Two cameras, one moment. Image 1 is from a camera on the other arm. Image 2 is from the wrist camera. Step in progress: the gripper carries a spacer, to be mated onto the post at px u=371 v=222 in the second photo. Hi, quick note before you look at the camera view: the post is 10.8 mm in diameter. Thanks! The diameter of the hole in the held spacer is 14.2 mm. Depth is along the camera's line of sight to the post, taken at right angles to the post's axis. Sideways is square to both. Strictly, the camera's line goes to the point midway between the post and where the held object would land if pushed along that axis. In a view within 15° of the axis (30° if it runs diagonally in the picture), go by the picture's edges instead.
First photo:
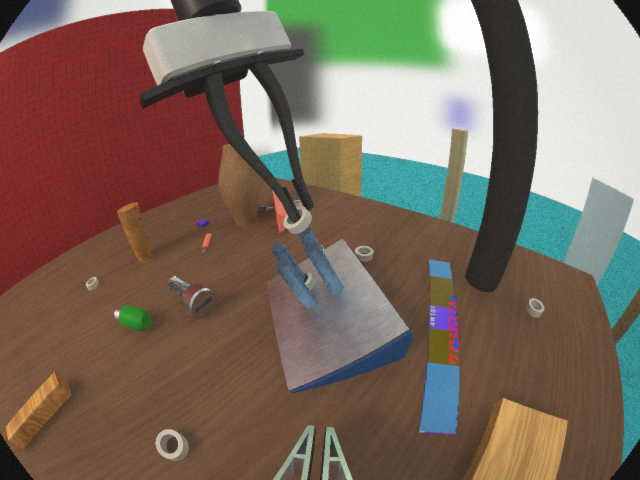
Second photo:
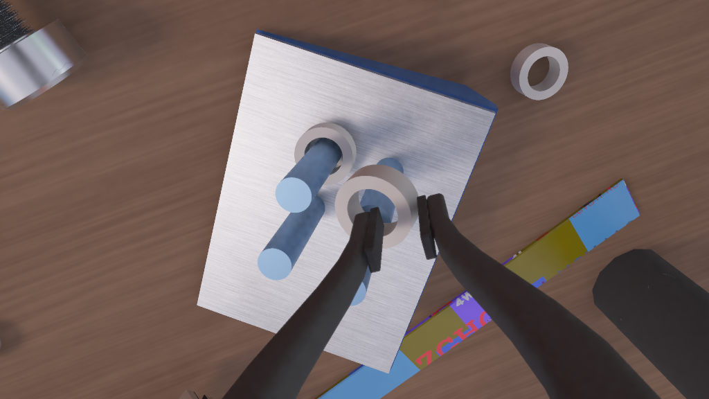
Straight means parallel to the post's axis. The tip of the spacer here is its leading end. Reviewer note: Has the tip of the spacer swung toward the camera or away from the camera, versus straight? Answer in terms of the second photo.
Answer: The tip has swung 10° toward the camera.
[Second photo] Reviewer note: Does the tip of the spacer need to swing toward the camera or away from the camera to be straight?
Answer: The tip needs to swing 10° away from the camera.
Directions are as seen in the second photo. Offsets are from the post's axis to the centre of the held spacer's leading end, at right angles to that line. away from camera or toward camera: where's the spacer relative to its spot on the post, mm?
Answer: toward camera, 8.8 mm
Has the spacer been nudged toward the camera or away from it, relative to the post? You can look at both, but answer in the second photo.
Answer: Toward it
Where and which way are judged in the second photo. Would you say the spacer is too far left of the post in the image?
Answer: No
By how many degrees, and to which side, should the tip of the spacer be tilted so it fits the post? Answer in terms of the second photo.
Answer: 11° to the left
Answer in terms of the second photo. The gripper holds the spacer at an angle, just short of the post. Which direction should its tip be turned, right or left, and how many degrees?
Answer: Left, 11 degrees
